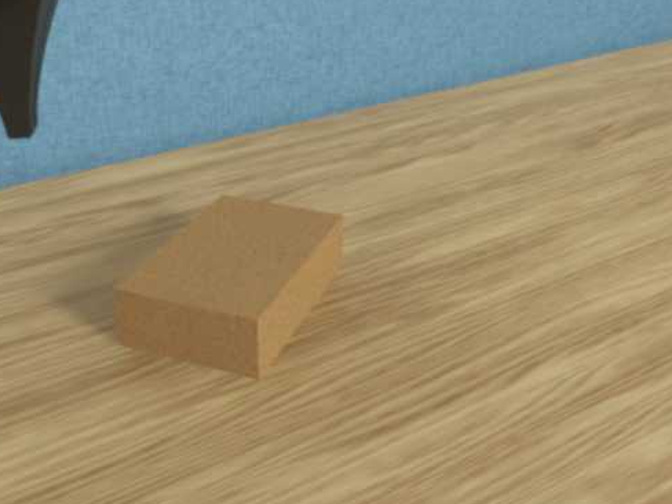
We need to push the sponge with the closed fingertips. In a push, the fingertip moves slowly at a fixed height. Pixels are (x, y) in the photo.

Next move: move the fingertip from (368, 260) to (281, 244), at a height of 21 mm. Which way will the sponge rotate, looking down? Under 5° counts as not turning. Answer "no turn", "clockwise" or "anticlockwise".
anticlockwise
